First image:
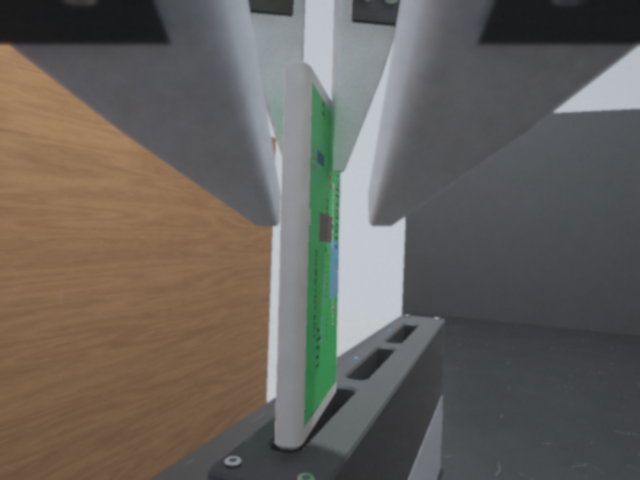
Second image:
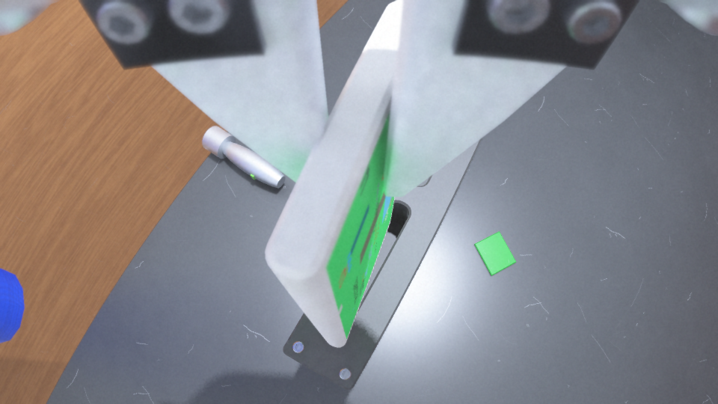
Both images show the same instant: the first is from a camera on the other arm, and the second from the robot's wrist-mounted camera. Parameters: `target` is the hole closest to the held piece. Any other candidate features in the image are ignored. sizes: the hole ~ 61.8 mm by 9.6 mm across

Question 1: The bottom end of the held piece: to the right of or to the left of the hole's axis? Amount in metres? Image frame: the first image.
0.0029 m left

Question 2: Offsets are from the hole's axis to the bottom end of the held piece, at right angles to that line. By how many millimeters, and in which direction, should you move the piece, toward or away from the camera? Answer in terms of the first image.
6.5 mm away from the camera

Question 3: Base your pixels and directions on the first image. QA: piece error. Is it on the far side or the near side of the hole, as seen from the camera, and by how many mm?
Near side, 6.5 mm

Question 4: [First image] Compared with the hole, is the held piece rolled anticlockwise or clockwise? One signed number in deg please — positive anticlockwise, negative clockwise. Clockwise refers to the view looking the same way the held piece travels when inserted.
9

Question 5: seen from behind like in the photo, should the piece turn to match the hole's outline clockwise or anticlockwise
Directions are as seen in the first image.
clockwise

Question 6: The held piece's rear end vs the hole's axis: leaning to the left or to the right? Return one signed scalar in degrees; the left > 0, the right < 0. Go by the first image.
1

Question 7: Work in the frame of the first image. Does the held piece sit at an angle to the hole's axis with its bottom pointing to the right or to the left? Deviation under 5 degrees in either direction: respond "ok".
ok

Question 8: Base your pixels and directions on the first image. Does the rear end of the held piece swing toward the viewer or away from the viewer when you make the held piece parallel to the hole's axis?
Toward

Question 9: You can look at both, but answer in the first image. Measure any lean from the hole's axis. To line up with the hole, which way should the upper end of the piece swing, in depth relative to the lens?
Toward the lens

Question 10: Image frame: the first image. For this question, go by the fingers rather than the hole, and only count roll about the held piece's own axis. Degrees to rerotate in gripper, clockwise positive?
-20°
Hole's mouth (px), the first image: [318, 413]
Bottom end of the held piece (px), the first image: [310, 415]
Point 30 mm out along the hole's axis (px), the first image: [322, 327]
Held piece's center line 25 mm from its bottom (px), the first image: [312, 340]
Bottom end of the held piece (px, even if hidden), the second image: [360, 277]
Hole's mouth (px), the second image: [369, 264]
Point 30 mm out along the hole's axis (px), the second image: [371, 244]
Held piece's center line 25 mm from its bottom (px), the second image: [360, 259]
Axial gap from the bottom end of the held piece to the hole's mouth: 0.0017 m
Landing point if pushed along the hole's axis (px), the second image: [359, 278]
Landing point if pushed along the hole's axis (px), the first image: [310, 420]
